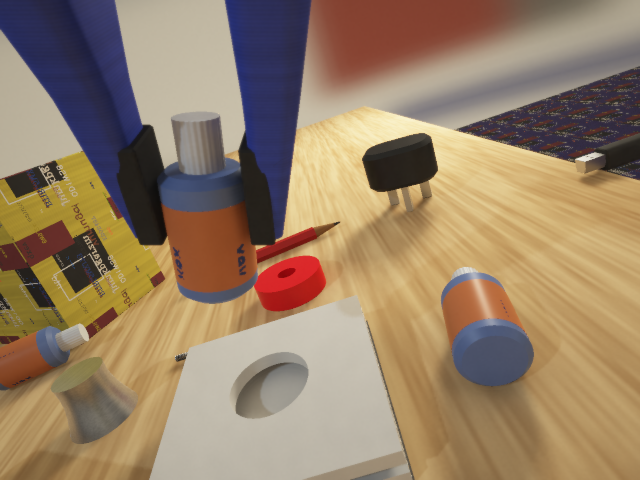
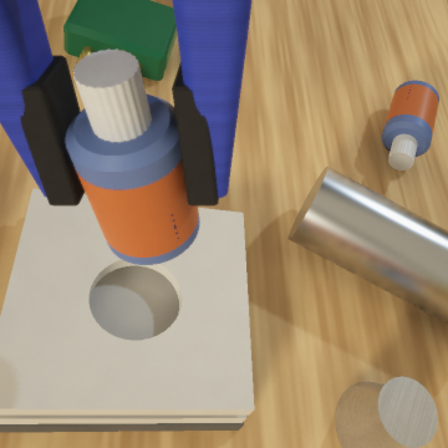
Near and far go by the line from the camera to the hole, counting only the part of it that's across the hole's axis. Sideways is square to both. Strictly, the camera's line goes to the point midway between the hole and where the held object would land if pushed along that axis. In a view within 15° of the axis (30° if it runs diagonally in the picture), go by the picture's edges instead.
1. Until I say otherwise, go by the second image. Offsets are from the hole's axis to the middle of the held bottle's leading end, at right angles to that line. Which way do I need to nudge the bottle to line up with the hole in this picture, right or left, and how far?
Left, 0.6 mm
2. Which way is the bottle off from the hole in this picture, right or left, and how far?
Right, 0.6 mm
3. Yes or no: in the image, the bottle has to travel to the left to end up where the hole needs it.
Yes
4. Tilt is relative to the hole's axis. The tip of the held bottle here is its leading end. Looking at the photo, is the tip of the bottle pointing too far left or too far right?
It's pointing too far right.
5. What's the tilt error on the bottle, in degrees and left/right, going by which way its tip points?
17.7° right
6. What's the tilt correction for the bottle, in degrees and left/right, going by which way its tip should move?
17.7° left
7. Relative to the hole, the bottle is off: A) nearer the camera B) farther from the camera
A
